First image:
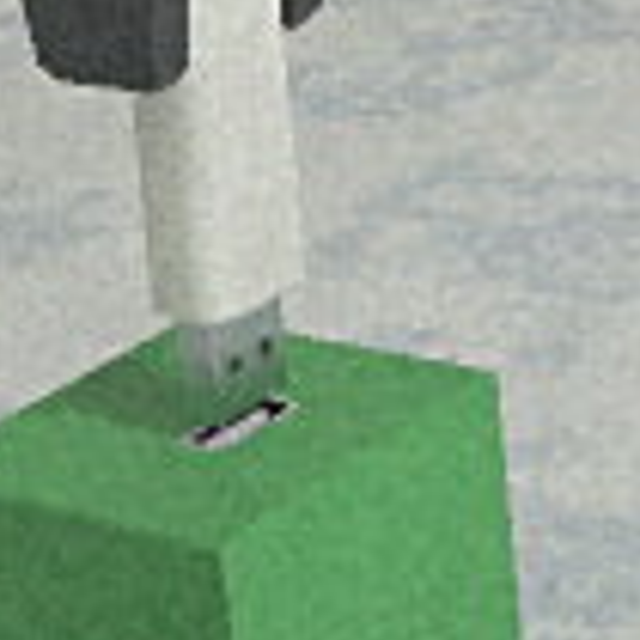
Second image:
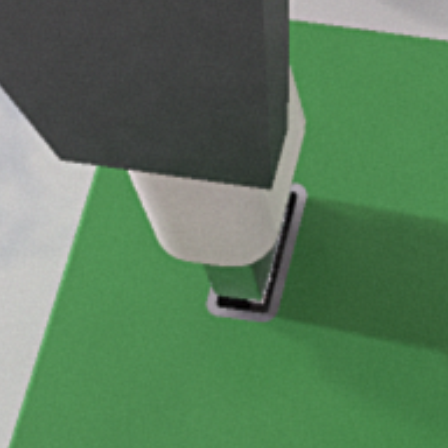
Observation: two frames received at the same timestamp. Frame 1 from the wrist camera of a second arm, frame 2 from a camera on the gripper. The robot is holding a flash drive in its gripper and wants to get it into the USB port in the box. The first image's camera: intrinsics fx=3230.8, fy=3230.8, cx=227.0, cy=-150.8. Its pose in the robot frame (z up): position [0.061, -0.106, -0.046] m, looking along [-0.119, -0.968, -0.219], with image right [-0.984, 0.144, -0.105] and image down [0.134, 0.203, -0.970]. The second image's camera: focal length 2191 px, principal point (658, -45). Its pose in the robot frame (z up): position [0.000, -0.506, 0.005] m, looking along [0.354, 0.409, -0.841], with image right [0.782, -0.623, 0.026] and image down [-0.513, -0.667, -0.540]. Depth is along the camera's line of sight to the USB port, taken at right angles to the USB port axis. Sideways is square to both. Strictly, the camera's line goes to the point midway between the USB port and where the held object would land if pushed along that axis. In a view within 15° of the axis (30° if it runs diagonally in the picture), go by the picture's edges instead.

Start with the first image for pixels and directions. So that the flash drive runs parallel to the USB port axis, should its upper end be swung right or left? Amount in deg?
left, 1 deg
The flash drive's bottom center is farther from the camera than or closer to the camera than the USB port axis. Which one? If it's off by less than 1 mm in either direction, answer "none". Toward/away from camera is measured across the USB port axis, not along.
none
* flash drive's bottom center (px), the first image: (237, 403)
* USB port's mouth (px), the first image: (240, 423)
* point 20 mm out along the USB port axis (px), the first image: (219, 242)
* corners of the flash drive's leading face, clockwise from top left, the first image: (185, 420), (255, 378), (289, 386), (219, 428)
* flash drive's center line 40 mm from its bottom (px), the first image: (204, 35)
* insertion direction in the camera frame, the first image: [0.11, 0.97, 0.22]
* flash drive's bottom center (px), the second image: (254, 238)
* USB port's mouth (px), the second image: (257, 248)
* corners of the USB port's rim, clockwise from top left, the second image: (247, 185), (298, 192), (267, 314), (214, 307)
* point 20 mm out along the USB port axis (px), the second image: (227, 146)
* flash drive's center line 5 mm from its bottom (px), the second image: (245, 213)
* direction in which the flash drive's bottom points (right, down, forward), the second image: [0.00, 0.54, 0.84]
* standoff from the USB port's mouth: 2.2 mm
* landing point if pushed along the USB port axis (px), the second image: (257, 248)
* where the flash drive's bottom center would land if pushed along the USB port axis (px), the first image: (240, 423)
